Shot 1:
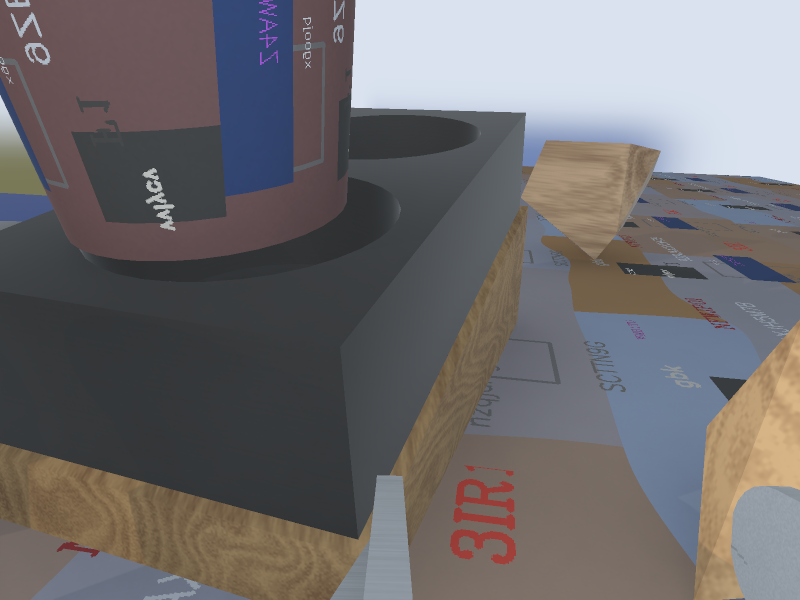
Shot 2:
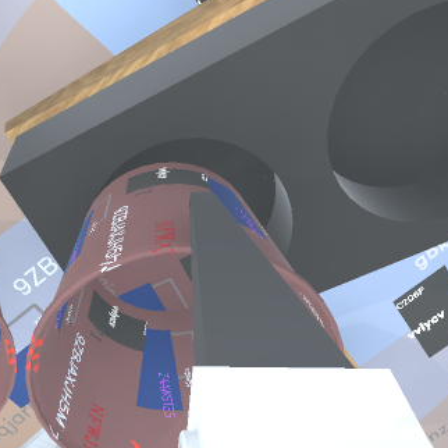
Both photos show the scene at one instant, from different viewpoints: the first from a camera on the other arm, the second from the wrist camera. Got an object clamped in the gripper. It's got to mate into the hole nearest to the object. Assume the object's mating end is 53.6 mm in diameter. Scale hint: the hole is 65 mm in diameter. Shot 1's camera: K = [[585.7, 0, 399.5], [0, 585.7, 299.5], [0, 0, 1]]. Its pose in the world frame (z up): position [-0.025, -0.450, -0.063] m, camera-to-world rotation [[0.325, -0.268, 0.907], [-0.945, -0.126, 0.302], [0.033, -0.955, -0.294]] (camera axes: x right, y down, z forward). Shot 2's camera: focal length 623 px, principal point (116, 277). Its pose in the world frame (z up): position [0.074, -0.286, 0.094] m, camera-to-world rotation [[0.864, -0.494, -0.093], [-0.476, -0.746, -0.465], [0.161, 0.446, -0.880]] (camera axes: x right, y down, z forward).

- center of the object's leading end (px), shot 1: (213, 206)
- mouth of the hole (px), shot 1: (247, 214)
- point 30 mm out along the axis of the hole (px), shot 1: (223, 62)
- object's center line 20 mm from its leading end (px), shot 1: (194, 103)
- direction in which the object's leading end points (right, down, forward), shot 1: [0.03, 0.88, 0.47]
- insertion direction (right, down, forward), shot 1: [0.03, 0.88, 0.47]
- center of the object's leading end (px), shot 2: (167, 242)
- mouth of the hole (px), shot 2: (189, 235)
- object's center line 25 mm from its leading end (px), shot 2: (172, 285)
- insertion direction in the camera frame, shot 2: [0.01, -0.53, 0.84]
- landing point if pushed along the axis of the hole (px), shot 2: (166, 237)
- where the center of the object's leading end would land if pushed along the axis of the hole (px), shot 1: (217, 223)
